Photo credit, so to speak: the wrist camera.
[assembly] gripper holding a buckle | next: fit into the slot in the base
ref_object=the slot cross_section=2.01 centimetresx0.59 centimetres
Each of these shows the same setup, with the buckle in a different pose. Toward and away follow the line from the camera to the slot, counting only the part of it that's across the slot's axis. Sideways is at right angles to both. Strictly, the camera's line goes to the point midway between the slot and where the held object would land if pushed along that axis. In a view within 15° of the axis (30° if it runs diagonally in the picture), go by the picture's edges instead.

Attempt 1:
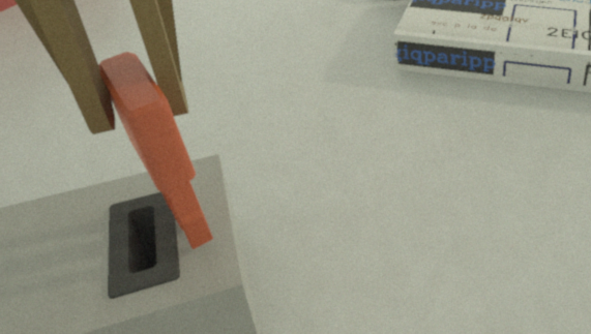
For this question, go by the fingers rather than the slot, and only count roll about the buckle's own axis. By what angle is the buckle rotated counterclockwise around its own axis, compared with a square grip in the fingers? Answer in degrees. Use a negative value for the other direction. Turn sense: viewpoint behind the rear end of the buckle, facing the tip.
15
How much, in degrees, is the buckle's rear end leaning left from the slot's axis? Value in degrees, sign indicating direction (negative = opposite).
3
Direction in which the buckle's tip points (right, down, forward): [0.05, 0.79, 0.61]
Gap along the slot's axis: 1 mm

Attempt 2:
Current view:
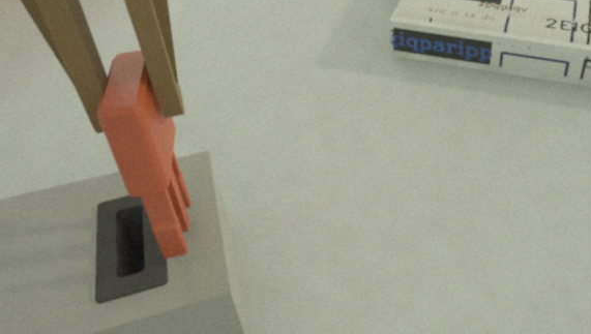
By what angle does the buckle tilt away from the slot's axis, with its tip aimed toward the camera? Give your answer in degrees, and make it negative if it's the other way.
7
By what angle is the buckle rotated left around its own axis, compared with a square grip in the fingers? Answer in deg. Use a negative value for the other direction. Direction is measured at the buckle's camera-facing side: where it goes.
7
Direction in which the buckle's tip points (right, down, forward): [0.02, 0.83, 0.56]
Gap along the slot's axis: 1 mm

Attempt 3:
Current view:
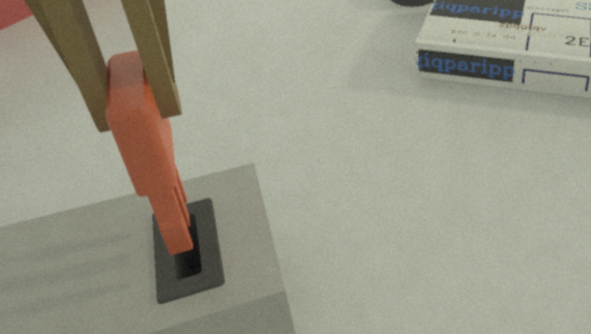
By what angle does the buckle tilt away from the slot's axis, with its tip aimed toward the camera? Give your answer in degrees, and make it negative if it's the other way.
0
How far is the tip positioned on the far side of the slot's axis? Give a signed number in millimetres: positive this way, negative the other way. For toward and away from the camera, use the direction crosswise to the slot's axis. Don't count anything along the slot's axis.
0
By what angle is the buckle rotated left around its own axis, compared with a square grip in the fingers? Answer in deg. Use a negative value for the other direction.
0
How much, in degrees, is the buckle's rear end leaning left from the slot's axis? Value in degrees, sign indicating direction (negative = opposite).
0
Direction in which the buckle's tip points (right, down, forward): [0.00, 0.80, 0.59]
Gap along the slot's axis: 7 mm

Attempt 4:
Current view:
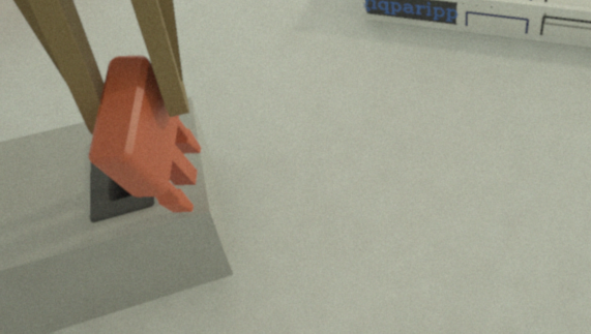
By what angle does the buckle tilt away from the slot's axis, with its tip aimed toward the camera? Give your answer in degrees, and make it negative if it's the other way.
-19
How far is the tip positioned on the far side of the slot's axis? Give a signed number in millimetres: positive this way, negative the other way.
-16
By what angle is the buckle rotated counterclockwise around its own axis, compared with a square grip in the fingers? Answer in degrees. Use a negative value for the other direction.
-17
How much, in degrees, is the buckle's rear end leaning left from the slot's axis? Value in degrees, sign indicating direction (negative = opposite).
10
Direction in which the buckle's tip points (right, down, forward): [-0.03, 0.46, 0.89]
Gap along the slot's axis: 3 mm

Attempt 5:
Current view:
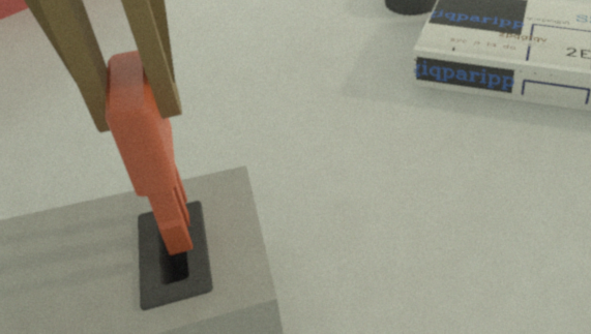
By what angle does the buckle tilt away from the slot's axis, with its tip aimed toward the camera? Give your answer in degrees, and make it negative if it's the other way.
0
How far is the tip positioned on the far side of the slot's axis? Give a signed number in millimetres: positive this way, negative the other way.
5
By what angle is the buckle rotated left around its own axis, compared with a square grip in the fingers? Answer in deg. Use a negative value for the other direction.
0
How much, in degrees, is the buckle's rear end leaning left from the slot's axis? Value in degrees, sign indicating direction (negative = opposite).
3
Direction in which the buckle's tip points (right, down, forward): [0.00, 0.80, 0.59]
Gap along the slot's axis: 2 mm

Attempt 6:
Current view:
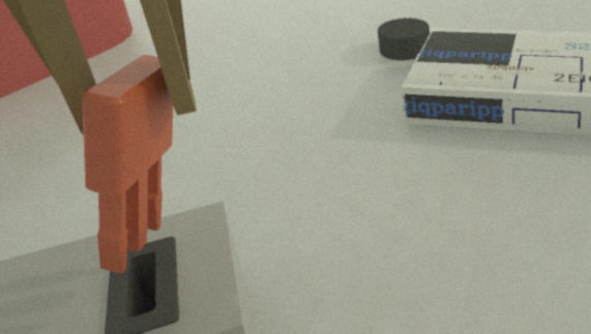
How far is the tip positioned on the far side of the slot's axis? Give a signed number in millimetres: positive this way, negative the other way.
2
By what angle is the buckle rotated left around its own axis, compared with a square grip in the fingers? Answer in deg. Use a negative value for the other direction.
27
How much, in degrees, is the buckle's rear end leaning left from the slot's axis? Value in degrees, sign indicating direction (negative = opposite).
-14
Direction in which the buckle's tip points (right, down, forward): [-0.18, 0.91, 0.38]
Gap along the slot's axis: 9 mm

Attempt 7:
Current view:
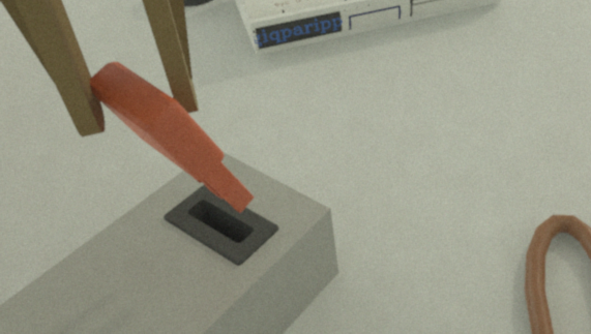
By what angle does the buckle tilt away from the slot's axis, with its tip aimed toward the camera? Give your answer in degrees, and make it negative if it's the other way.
-11
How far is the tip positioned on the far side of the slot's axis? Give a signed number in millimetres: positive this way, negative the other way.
-5
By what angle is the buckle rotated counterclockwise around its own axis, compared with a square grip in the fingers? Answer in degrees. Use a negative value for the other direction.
32
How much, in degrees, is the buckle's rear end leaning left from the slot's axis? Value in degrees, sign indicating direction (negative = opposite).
17
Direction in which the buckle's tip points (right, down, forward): [0.18, 0.57, 0.80]
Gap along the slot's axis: 15 mm
